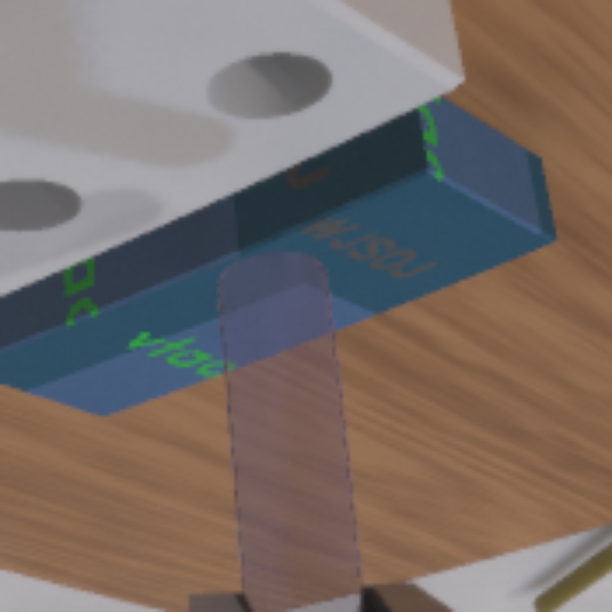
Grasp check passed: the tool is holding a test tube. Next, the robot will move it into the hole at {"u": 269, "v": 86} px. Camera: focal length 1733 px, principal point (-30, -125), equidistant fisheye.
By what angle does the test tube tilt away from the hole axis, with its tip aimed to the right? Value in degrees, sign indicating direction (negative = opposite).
0
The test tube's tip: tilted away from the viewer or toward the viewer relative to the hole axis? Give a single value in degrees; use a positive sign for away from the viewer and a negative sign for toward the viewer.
0
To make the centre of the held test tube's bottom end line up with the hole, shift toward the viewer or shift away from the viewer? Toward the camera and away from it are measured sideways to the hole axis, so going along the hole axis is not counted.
toward
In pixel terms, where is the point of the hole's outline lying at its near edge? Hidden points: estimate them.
(265, 54)
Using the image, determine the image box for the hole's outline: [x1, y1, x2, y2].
[205, 53, 332, 118]
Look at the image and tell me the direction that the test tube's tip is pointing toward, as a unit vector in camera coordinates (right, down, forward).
[-0.01, -0.79, 0.61]
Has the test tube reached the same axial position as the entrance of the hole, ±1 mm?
no
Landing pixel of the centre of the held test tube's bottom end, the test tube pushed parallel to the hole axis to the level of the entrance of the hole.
(258, 158)
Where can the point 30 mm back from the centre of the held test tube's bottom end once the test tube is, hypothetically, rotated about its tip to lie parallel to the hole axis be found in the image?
(302, 592)
